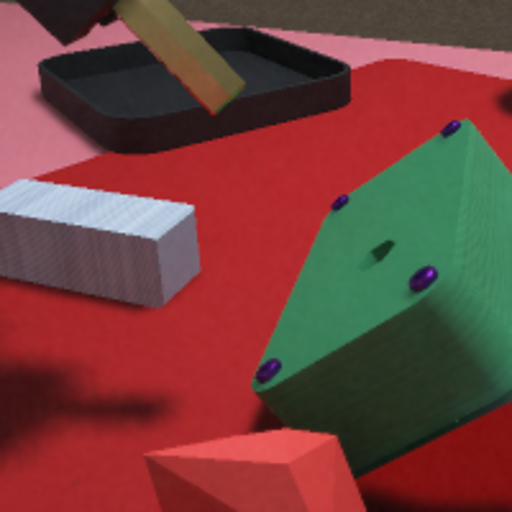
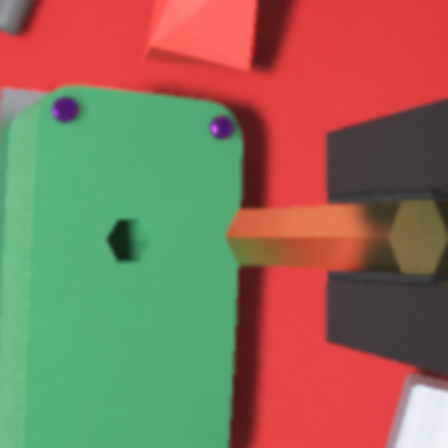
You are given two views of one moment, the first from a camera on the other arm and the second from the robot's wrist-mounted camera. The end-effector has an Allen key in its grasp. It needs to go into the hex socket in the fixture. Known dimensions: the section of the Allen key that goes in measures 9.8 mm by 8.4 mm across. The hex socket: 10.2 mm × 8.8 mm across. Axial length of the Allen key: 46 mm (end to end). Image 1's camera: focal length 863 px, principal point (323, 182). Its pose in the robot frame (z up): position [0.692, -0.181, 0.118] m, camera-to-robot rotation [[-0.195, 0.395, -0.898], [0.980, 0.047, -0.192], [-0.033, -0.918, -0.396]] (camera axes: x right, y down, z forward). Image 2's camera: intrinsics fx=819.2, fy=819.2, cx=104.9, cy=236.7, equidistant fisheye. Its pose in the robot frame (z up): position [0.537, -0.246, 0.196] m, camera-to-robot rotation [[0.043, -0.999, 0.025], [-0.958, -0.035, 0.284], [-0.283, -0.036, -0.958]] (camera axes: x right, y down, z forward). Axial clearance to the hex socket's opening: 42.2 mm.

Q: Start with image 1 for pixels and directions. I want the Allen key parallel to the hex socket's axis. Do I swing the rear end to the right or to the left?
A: right

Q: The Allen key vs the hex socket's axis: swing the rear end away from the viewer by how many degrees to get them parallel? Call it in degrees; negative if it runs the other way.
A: -2

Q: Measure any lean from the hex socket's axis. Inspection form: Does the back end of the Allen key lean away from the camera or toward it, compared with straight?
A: The back end leans 2° away from the camera.

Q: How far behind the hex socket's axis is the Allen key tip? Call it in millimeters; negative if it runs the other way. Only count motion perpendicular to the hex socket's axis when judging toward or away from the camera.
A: +0.7

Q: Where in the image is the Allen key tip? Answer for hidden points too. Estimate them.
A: (229, 100)

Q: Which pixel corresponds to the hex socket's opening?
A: (376, 255)

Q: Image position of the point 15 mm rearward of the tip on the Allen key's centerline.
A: (174, 42)

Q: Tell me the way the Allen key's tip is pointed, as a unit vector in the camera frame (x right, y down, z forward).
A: [0.68, 0.72, 0.16]

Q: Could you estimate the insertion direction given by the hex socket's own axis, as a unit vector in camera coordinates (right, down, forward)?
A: [0.62, 0.76, 0.20]

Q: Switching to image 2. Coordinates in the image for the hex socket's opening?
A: (129, 240)

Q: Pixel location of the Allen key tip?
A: (248, 237)

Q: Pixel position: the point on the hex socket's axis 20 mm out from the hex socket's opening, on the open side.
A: (171, 240)

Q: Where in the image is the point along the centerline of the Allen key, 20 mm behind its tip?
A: (331, 237)

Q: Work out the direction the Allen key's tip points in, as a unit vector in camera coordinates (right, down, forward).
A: [-0.43, 0.00, 0.90]

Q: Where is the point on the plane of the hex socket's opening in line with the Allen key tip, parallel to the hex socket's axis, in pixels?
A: (142, 238)

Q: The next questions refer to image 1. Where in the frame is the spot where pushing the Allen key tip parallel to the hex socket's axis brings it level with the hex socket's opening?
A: (364, 263)

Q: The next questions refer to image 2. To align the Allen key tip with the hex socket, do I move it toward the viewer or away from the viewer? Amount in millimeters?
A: 2.9 mm toward

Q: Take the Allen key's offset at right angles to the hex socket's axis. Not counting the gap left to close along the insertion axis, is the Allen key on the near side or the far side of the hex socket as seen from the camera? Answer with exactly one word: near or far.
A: far
